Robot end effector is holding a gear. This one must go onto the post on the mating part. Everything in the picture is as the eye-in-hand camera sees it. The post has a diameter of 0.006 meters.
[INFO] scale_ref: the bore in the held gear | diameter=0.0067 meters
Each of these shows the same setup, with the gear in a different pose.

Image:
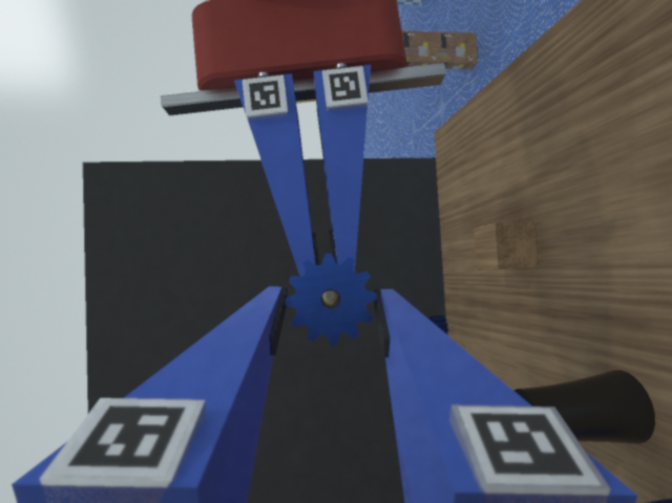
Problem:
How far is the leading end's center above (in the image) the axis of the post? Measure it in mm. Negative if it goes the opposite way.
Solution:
-2.1
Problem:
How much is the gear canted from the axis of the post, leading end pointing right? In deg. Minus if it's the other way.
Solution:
-1
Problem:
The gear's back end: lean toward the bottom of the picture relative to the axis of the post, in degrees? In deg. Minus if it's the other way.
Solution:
-1

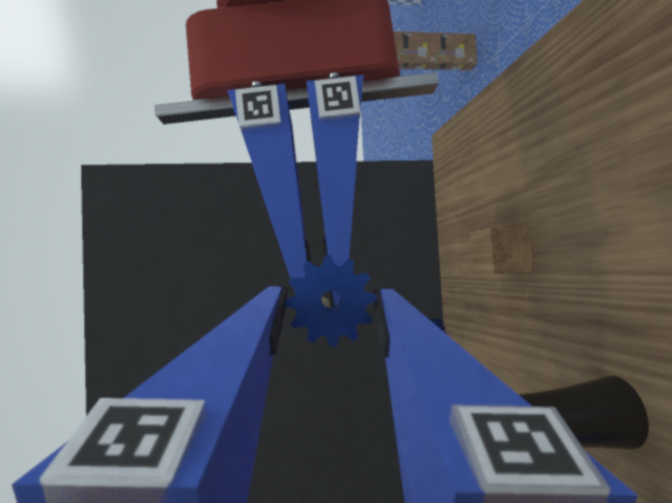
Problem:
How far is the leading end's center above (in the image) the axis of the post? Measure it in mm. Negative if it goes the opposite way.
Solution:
2.2
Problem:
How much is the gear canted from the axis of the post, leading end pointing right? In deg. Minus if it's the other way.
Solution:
0
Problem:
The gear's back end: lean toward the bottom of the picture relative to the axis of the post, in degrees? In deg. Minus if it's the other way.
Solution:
4

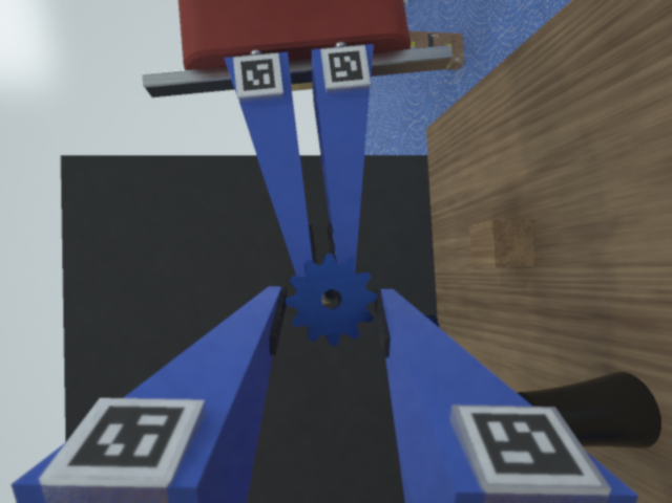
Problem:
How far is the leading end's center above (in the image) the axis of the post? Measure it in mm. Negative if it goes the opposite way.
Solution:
-2.2
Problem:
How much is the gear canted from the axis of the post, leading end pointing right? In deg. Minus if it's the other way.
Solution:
-2
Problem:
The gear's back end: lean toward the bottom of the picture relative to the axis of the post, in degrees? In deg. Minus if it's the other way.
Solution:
0
